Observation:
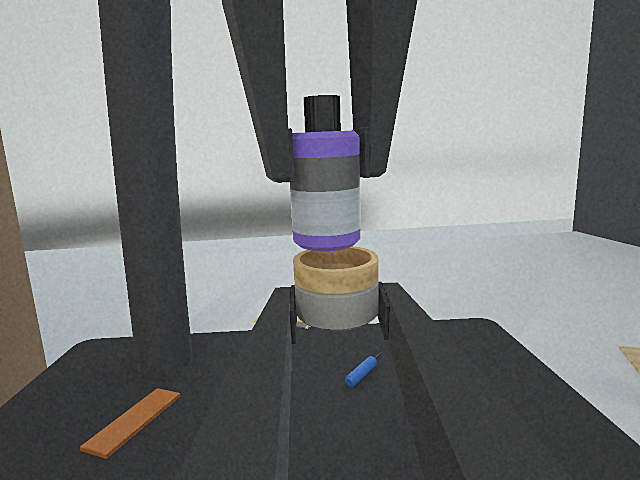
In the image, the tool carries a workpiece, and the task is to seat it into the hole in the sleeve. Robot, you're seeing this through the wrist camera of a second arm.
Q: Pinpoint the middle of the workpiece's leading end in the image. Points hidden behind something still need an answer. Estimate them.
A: [327, 243]
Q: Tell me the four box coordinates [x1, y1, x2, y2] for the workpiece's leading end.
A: [298, 235, 355, 251]
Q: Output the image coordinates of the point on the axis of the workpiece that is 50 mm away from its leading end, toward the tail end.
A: [322, 108]
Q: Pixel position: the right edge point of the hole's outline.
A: [371, 256]
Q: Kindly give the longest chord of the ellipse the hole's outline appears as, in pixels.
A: 72 px
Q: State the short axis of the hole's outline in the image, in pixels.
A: 22 px
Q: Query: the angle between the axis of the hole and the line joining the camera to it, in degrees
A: 72°
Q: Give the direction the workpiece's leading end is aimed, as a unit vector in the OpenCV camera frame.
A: [0.04, 0.96, 0.26]
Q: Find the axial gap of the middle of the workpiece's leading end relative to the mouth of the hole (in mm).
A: 5.6 mm
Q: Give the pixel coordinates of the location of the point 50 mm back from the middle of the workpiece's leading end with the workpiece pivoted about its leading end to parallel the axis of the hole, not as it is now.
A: [322, 108]
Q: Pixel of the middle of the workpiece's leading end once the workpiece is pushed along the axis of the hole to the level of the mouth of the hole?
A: [327, 256]
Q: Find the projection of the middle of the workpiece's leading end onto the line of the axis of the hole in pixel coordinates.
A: [335, 243]
